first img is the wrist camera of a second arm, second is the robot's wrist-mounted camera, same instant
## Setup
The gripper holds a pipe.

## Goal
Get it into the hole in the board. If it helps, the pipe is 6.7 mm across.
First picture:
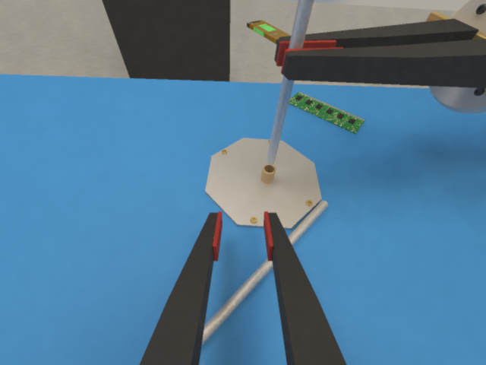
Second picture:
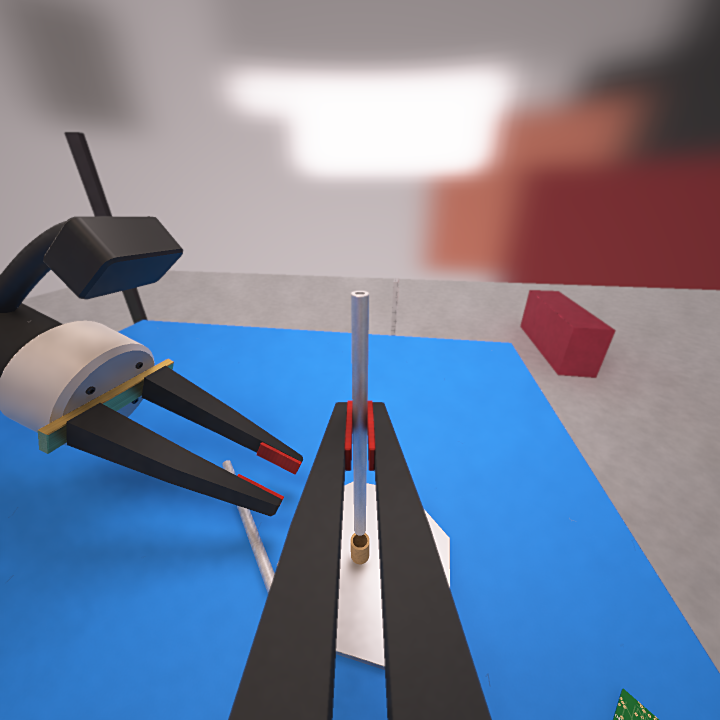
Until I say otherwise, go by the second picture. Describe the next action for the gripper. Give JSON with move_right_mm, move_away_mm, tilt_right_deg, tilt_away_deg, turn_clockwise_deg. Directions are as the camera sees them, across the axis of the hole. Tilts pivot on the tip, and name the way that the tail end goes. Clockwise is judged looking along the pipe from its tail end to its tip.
{"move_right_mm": 0.0, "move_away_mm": -0.5, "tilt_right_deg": 0, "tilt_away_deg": 0, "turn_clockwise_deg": 0}
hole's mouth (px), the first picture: (269, 168)
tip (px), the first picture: (270, 161)
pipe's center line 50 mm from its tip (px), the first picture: (282, 106)
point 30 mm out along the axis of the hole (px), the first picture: (275, 141)
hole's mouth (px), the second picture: (360, 540)
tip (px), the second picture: (360, 529)
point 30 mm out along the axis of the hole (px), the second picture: (359, 506)
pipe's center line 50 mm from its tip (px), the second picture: (360, 466)
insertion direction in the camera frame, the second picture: [0.00, 0.88, 0.47]
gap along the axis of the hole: 9.0 mm
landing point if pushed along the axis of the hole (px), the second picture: (360, 539)
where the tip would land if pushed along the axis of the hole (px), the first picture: (268, 168)
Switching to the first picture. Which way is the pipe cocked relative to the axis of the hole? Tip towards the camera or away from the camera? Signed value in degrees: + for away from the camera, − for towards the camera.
0
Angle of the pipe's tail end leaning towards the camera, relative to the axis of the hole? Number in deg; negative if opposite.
0
